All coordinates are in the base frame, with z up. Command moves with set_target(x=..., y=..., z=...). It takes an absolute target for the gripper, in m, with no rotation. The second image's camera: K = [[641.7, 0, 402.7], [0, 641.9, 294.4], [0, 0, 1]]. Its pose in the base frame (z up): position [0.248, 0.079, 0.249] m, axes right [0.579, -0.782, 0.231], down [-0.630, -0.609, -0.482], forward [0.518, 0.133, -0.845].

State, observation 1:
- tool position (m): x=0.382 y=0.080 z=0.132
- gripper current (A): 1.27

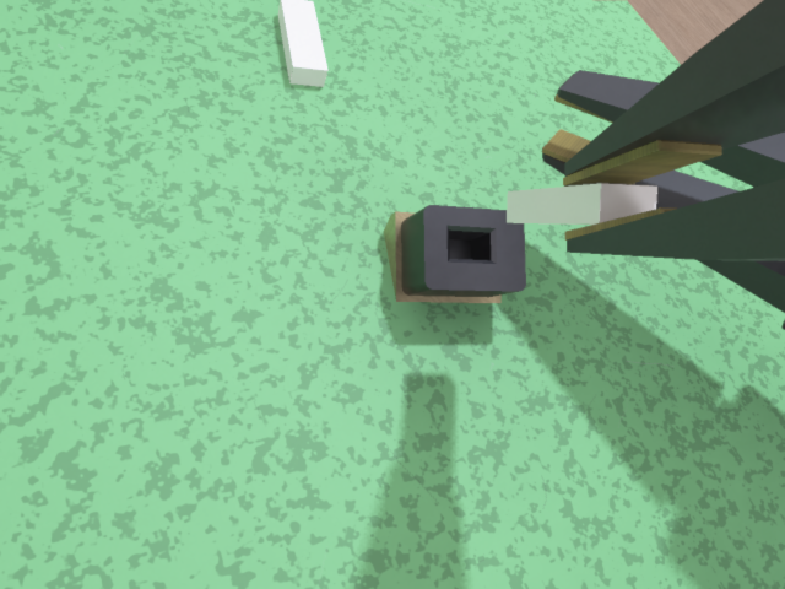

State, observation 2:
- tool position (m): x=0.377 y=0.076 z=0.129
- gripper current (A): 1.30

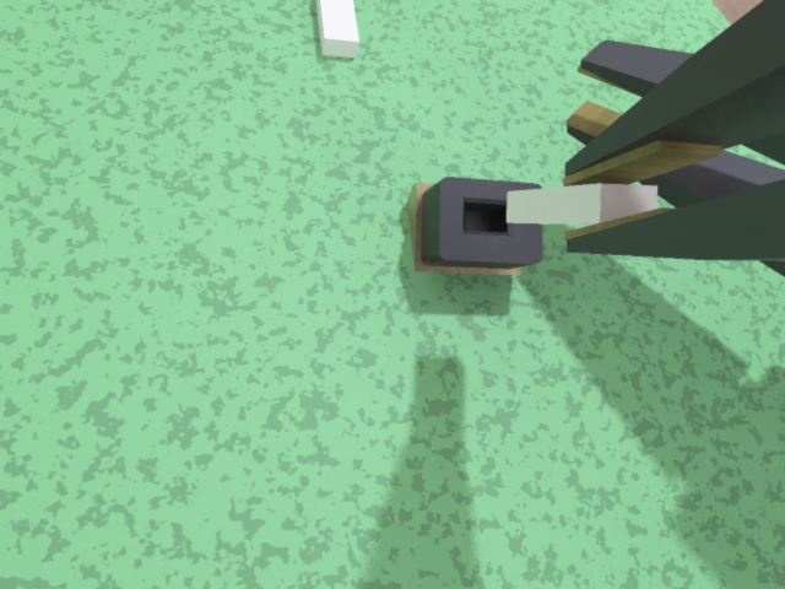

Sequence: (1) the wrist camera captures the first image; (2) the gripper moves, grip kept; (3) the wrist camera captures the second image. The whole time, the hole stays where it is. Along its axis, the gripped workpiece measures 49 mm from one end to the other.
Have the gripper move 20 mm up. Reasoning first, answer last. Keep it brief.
Now at x=0.377 y=0.076 z=0.129
Move by x=0.000 y=0.000 z=0.020
x: 0.377 + 0.000 = 0.377
y: 0.076 + 0.000 = 0.076
z: 0.129 + 0.020 = 0.149
Answer: set_target(x=0.377, y=0.076, z=0.149)

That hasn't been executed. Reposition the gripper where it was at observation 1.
set_target(x=0.382, y=0.080, z=0.132)

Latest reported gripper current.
1.30 A

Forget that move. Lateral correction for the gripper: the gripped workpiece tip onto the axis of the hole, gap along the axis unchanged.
set_target(x=0.379, y=0.078, z=0.130)
